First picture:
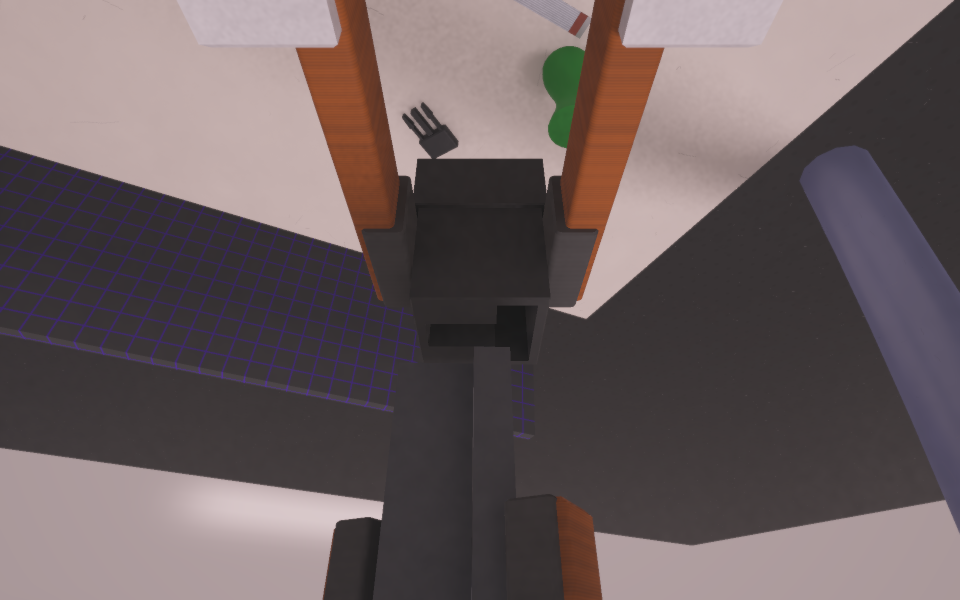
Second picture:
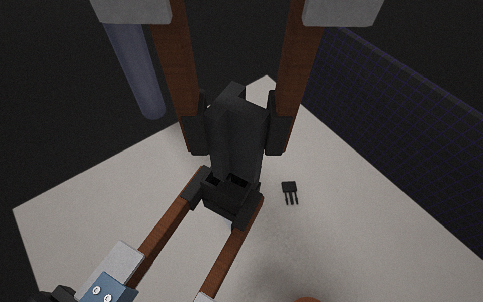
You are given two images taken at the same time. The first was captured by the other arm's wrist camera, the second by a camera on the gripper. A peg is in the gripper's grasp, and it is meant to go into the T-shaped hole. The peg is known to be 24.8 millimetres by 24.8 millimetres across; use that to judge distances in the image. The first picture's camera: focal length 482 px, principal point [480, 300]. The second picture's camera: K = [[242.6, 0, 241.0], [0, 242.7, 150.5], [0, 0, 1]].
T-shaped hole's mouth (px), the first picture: [480, 335]
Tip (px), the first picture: [453, 372]
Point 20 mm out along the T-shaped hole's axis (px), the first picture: [480, 412]
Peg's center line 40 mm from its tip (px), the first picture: [446, 563]
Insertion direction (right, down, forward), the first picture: [0.00, -0.82, 0.58]
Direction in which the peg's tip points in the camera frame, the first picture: [0.00, -0.82, 0.58]
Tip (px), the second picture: [239, 170]
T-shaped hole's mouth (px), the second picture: [231, 173]
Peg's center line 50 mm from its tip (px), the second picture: [241, 119]
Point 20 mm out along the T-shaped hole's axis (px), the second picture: [230, 158]
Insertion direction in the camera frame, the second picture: [-0.02, 0.54, 0.84]
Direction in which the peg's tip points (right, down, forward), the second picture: [-0.02, 0.54, 0.84]
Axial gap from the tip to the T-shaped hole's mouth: 10 mm
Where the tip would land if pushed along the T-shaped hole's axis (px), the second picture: [239, 177]
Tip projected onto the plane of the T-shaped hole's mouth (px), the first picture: [454, 336]

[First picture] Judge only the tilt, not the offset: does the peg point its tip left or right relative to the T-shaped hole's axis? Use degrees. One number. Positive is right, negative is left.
0.1

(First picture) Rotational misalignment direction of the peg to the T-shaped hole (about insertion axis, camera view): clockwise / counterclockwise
clockwise

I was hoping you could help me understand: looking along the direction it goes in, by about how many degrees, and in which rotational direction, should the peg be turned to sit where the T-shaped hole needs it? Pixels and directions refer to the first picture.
1.7° counterclockwise

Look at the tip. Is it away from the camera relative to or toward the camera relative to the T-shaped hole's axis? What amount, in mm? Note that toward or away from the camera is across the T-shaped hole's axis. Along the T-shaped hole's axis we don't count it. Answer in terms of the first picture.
Away, 1 mm
